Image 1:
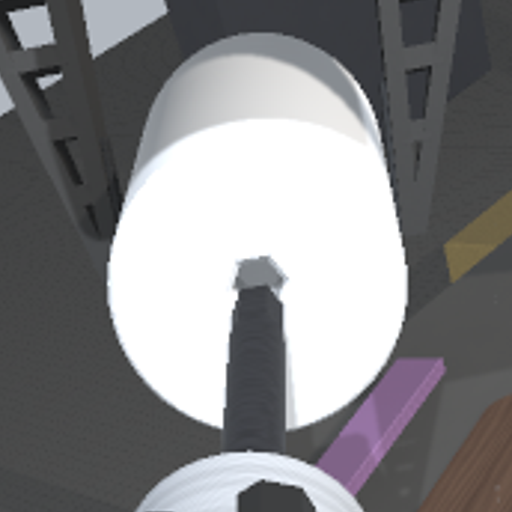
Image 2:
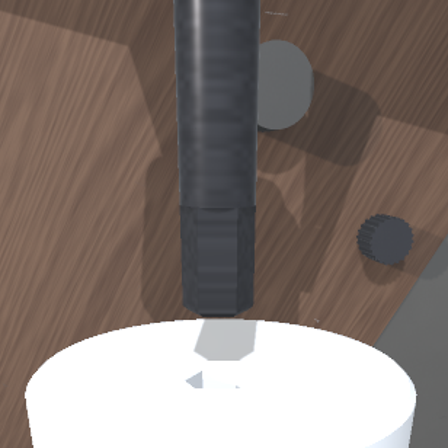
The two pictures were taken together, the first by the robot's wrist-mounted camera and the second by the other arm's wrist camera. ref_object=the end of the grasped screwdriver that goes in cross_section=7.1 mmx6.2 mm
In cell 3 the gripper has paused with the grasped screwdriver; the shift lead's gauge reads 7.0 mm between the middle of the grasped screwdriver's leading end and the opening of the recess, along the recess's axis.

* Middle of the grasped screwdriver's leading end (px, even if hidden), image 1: (257, 308)
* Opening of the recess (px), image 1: (257, 288)
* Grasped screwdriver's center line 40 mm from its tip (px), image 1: (253, 461)
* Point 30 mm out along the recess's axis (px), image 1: (254, 389)
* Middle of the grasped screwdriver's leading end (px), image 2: (218, 309)
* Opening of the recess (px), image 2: (218, 373)
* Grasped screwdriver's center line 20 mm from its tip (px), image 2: (217, 80)
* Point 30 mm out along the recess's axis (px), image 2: (218, 38)
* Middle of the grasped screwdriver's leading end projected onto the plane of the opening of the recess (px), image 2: (218, 374)
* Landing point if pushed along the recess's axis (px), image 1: (258, 287)
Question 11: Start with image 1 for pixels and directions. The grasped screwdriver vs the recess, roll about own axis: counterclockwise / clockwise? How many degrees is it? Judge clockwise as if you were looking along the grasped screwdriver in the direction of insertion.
0°
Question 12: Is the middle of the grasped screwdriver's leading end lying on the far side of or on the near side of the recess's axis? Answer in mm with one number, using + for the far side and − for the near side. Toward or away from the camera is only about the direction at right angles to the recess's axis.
-0.1
